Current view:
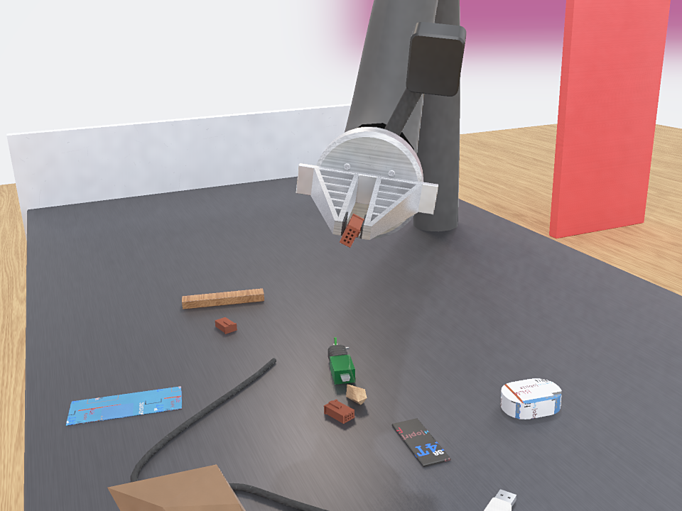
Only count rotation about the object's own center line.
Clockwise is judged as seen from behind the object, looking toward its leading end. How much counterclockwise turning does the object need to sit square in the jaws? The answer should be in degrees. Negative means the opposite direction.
-19

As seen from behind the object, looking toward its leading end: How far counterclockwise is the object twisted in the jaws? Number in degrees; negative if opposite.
19

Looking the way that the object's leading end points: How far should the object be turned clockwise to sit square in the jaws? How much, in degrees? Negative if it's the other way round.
19

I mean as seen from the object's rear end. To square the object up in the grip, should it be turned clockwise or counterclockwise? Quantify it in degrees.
Clockwise, 19°
